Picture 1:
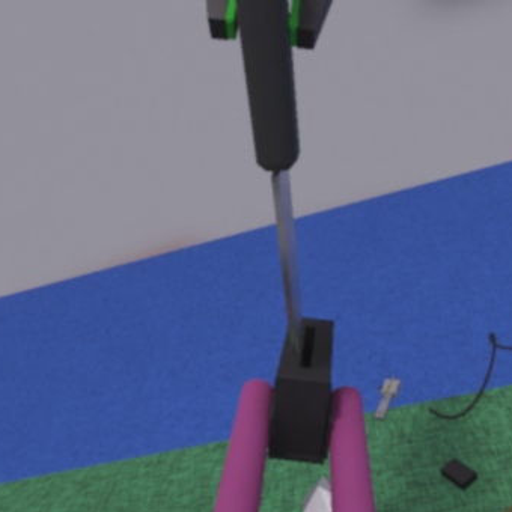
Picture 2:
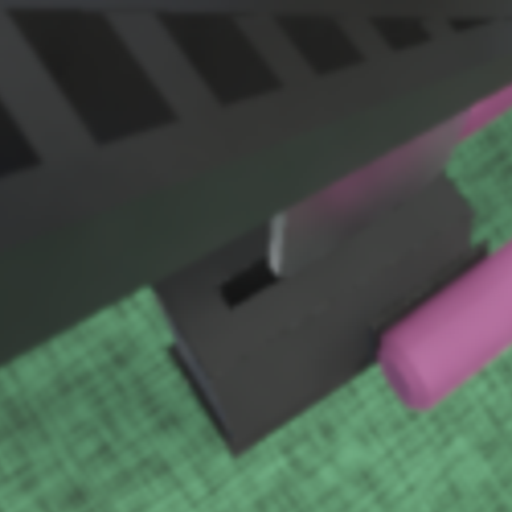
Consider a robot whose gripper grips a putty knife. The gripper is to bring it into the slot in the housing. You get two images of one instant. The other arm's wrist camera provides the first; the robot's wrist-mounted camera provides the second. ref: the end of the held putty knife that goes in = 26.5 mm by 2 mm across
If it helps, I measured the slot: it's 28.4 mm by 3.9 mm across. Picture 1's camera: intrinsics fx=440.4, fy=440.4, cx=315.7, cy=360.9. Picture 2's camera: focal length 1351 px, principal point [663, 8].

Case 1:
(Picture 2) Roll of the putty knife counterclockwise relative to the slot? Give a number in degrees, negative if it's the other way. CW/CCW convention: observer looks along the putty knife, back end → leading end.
2
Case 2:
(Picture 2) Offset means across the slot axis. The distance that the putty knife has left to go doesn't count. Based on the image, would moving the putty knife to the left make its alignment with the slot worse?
No
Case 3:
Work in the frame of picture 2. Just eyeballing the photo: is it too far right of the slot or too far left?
It's too far right.
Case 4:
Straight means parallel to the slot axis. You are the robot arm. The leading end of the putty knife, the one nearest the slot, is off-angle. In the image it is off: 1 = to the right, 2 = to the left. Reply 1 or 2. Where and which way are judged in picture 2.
2
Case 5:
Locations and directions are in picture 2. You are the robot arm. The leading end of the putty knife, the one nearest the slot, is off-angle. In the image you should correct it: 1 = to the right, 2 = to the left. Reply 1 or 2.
1
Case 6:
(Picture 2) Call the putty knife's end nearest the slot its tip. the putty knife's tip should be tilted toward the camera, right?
yes
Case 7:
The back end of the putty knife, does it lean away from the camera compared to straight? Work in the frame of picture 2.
No
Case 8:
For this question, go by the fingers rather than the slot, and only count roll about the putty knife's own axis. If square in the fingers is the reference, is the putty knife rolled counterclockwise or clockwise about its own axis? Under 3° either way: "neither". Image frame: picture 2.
neither
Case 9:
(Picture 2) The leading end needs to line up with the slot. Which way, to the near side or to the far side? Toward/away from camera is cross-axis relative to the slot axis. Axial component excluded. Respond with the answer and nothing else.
Far side
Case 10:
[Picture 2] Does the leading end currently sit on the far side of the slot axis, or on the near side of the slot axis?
Near side
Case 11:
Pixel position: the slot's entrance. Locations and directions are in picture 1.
[308, 344]
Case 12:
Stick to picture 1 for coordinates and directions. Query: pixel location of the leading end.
[297, 336]
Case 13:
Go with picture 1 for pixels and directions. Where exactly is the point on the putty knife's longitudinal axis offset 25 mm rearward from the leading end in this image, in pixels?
[290, 268]
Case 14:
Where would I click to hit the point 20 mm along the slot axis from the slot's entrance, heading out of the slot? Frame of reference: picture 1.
[313, 294]
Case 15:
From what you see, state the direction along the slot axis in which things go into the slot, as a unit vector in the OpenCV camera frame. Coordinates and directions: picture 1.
[-0.09, 0.83, 0.55]
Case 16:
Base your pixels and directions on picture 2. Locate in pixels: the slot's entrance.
[314, 241]
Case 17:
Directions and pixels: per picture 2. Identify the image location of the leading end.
[356, 229]
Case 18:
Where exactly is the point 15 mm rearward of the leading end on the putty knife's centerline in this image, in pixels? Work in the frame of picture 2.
[365, 197]
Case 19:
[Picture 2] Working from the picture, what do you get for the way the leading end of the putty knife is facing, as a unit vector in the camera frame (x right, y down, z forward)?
[-0.28, 0.41, 0.87]
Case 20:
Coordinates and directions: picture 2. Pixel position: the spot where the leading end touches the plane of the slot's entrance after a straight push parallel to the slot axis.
[357, 245]
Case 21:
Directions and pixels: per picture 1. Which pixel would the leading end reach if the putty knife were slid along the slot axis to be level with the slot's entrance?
[296, 350]
